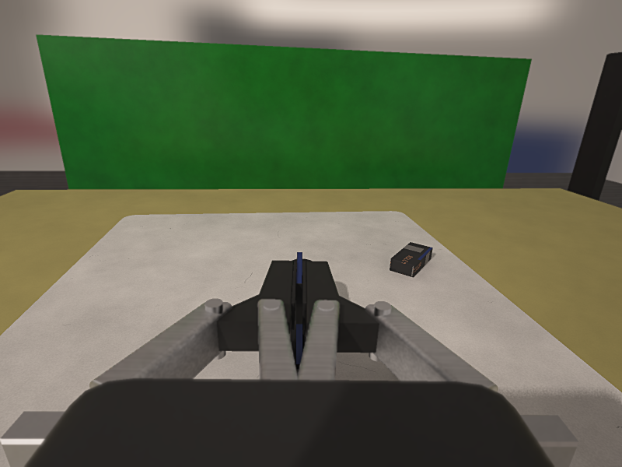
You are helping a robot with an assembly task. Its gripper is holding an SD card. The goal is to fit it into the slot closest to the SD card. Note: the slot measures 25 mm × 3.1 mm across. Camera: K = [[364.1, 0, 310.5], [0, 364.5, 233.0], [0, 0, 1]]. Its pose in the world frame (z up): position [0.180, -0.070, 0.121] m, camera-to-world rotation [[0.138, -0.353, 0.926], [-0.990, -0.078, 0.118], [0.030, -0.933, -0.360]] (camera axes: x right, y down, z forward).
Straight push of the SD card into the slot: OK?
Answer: Yes. It's lined up and straight, so slide it straight in.
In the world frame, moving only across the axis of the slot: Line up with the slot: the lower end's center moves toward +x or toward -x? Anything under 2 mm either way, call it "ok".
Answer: ok
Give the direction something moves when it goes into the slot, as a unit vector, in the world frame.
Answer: [0.00, 0.00, -1.00]
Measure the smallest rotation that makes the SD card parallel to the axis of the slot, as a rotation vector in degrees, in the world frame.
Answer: [1, 1, 0]
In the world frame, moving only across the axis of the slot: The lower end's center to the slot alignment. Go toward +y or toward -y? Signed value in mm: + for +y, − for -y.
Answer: 0
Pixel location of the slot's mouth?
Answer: (299, 345)
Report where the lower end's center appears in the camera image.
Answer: (299, 342)
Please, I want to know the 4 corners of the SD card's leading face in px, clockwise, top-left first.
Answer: (297, 323), (302, 323), (302, 364), (296, 364)
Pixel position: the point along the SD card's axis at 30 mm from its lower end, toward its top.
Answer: (299, 271)
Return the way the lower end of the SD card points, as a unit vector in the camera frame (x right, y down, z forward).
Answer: [-0.01, 0.93, 0.37]
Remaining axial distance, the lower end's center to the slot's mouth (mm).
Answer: 1 mm
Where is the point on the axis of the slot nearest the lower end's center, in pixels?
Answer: (299, 342)
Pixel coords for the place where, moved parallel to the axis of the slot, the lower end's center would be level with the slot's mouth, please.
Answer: (299, 345)
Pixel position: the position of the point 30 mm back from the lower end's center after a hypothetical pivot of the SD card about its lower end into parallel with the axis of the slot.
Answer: (301, 271)
